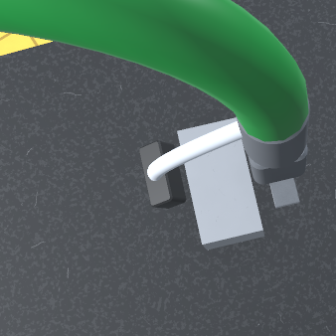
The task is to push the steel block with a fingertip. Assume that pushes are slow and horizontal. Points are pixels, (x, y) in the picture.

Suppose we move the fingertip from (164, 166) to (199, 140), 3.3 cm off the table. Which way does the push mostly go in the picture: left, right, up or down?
right

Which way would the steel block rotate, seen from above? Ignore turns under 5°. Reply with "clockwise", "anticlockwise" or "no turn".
clockwise
